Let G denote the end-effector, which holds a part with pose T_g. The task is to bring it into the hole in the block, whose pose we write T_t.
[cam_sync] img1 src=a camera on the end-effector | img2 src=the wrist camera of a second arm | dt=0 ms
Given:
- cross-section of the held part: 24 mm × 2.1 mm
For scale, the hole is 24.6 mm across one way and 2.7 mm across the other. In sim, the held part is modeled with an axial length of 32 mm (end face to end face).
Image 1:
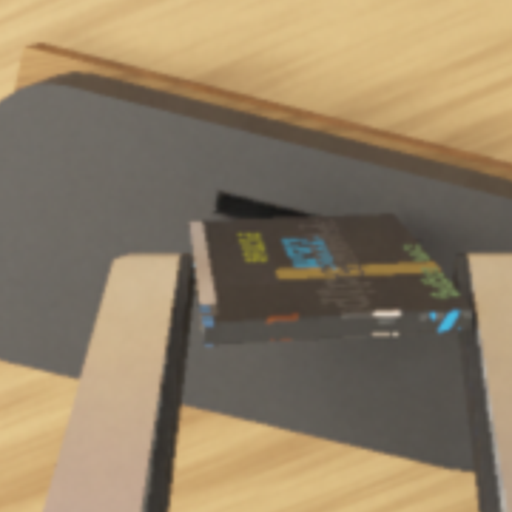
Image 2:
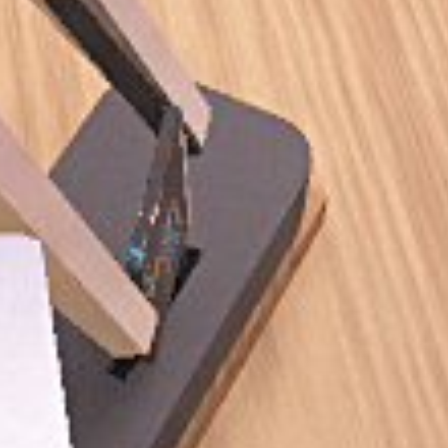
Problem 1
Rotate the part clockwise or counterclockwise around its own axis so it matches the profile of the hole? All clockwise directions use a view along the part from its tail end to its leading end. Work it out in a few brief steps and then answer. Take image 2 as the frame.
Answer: Across its leading end, its midline runs from [158, 286] to [173, 289]
Matched to the hole, that would run from [159, 285] to [172, 291]
So it's rolled about 14° counterclockwise
=> Clockwise

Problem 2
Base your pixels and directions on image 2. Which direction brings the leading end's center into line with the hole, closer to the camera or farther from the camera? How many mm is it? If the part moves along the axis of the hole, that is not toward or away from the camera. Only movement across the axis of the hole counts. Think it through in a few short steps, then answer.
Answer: Image 2: leading end at [165, 288], hole at [156, 310]
Image 1: leading end at [293, 225], hole at [317, 227]
Let g be the gap along the axis, d the offset away from image 2's camera, and s the offset to the right in image 2
s ≈ 1.2 mm
In image 2 it looks 3.3 mm out along the axis: 0.53 g + 0.85 d = 3.3
In image 1 it looks -2.8 mm across the axis (right is positive): -0.98 d - 0.19 s = -2.8
Solving: g = 2.0 mm, d = 2.6 mm
=> 2.6 mm closer

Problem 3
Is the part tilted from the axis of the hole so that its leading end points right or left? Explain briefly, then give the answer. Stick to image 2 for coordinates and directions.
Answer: Leading end at [165, 288]
30 mm back along its center line: [155, 192]
If it were straight, that would be at [174, 163]
The difference has a component of 17.2 px left
At about 7.81 px/mm, that's 17.2 / 7.81 = 2.2 mm
Its tail end leans asin(2.2 / 30) = 4° that way, so its leading end points right
=> Right

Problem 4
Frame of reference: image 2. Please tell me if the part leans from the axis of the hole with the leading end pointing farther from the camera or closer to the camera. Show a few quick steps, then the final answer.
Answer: Leading end at [165, 288]
30 mm back along its center line: [155, 192]
If it were straight, that would be at [174, 163]
The difference has a component of 27.6 px closer to the camera
At about 6.22 px/mm, that's 27.6 / 6.22 = 4.4 mm
Its tail end leans asin(4.4 / 30) = 8° that way, so its leading end points farther from the camera
=> Farther

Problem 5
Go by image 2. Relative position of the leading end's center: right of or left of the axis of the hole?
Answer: Right
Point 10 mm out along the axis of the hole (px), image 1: [316, 249]
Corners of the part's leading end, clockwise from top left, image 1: [189, 221], [393, 213], [393, 230], [190, 238]
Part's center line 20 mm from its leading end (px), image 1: [319, 282]
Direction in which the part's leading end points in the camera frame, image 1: [-0.16, -0.22, 0.96]
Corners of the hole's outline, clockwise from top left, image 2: [186, 245], [202, 252], [124, 380], [107, 372]
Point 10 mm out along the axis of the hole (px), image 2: [158, 272]
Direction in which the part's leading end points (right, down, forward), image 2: [0.17, 0.52, 0.84]
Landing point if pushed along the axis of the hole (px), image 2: [165, 295]
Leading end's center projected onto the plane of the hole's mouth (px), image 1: [293, 221]
